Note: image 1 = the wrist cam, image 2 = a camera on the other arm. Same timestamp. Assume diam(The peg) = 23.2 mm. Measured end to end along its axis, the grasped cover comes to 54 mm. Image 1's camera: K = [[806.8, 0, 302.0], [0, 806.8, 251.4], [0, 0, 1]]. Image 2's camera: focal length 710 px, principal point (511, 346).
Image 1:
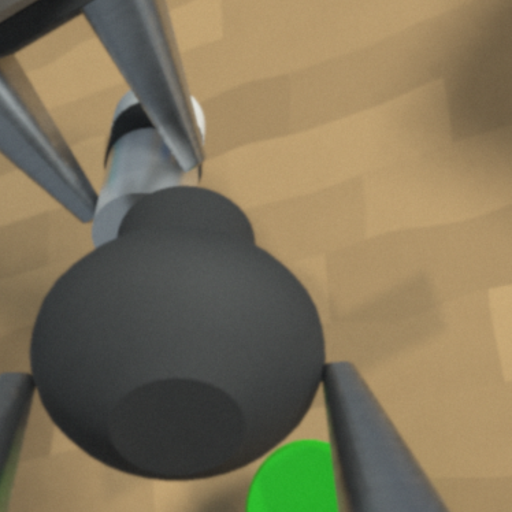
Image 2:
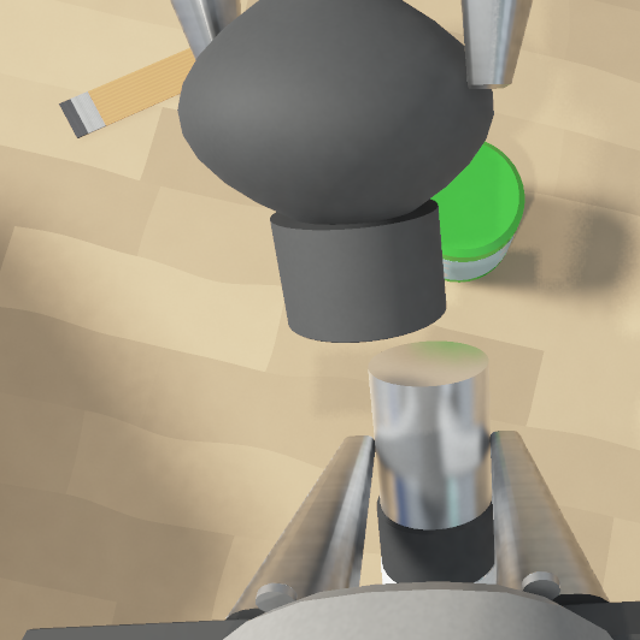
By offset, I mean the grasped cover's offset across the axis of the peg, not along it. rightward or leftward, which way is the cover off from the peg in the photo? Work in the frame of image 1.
rightward
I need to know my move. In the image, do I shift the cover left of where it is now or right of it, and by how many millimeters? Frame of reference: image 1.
Left of it, 9.4 mm
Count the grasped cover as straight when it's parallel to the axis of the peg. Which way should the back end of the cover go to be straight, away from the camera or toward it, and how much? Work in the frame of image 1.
Away from the camera, 3 degrees.
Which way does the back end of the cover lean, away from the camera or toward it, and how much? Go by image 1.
Toward the camera, 3 degrees.
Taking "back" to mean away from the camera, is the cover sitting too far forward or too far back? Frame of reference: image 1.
too far forward
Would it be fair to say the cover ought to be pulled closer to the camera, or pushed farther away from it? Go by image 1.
pushed
